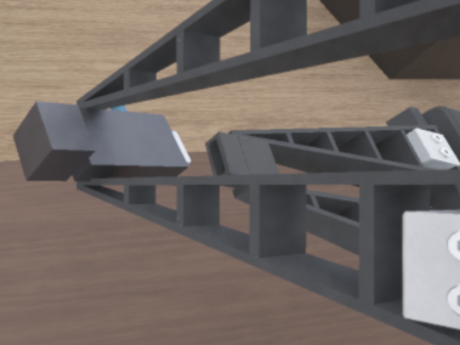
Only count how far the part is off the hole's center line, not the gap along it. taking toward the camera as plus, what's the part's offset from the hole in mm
-4.2 mm
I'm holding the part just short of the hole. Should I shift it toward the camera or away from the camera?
I should shift it toward the camera.
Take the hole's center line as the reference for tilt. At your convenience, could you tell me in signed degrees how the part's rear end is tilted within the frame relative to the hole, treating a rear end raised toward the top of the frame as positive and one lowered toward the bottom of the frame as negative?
-7°
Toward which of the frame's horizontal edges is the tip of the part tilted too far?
Toward the top edge
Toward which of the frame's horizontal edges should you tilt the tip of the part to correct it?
Toward the bottom edge
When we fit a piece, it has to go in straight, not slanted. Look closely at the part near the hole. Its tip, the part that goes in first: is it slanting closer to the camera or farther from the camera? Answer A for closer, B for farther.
B
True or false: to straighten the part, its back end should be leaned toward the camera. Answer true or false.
false
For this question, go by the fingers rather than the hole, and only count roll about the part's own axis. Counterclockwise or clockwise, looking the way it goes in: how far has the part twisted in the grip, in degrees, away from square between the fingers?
counterclockwise, 31 degrees
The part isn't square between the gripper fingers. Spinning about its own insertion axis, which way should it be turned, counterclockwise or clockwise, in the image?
clockwise
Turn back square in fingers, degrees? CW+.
+31°
